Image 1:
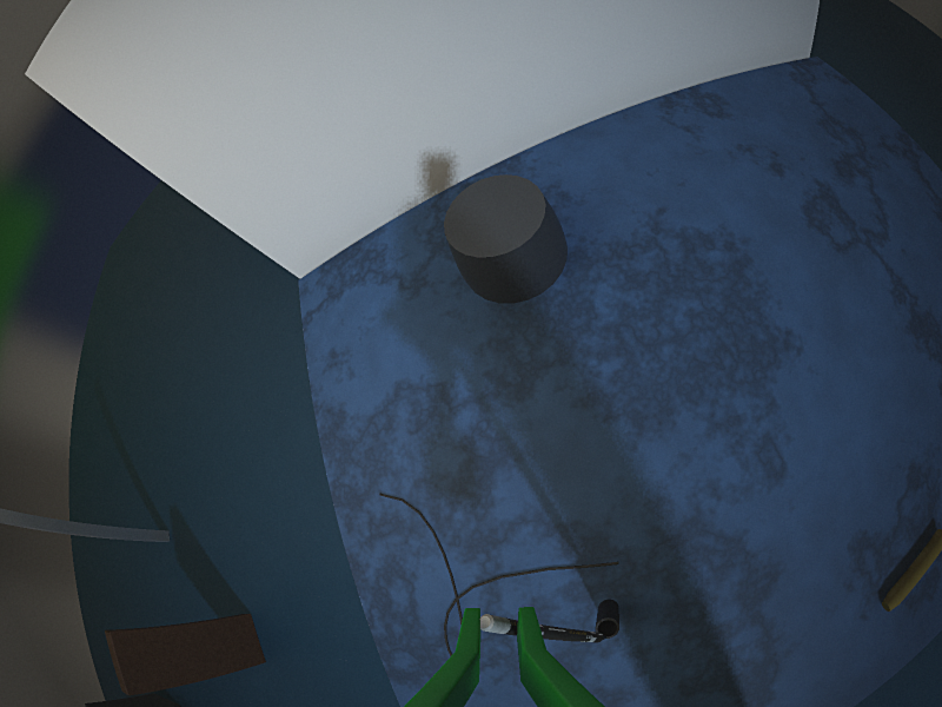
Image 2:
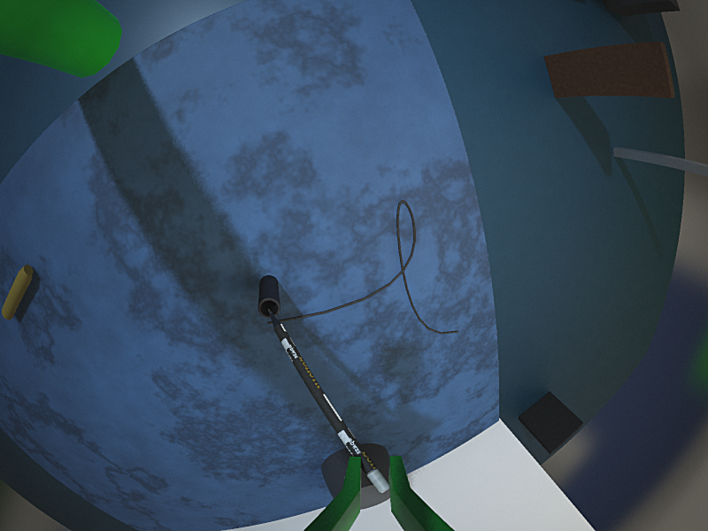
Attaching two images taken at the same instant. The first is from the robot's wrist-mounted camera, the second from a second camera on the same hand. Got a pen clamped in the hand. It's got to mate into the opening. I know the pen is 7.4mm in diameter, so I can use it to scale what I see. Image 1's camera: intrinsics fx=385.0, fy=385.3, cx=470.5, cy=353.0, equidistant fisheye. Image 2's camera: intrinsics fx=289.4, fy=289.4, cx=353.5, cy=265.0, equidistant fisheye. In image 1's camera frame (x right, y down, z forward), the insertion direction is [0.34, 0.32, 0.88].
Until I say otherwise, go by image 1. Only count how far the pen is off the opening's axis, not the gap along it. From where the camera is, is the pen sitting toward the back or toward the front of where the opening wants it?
back

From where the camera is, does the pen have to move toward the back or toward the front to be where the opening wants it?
front

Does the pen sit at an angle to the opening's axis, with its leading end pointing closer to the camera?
no

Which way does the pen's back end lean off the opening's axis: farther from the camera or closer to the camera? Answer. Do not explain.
closer

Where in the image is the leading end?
[606, 638]

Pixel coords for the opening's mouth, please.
[607, 628]

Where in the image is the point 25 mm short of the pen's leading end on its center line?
[594, 637]

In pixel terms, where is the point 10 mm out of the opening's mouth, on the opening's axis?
[606, 633]

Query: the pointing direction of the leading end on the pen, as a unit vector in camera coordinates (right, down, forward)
[0.60, 0.61, 0.52]

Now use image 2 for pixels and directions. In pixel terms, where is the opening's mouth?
[269, 308]

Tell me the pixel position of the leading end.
[268, 309]

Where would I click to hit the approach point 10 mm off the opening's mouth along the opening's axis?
[269, 314]

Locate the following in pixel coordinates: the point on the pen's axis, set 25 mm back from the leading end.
[282, 334]

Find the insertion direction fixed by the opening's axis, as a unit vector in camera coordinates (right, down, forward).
[-0.27, -0.34, 0.90]

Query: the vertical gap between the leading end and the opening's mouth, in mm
8.9

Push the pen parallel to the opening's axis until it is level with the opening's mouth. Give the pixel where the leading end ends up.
[268, 303]

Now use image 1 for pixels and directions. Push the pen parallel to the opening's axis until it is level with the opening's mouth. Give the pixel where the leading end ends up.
[606, 633]
